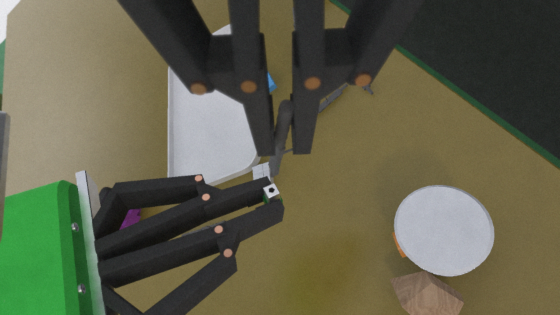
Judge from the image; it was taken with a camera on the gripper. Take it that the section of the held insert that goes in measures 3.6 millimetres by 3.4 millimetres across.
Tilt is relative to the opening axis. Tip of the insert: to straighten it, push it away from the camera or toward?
Toward

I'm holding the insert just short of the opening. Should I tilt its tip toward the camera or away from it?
Toward the camera.

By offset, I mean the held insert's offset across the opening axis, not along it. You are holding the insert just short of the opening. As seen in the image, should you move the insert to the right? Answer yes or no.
No

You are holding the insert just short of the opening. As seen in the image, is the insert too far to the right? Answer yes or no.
Yes

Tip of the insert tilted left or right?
Left
